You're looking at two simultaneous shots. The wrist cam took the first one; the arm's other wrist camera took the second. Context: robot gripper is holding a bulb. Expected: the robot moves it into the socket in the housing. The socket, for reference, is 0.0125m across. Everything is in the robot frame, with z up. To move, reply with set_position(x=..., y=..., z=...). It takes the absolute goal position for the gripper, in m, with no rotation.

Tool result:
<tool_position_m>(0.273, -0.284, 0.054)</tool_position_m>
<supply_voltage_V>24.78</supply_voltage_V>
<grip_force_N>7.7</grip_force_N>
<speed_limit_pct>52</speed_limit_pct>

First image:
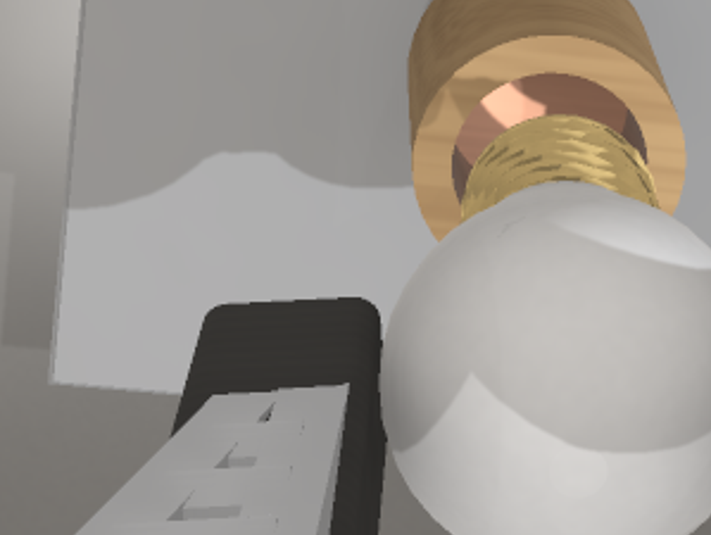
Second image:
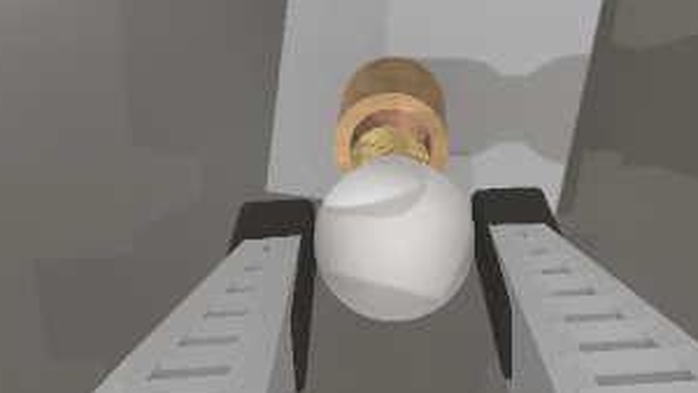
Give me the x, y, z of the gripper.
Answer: (0.273, -0.284, 0.054)
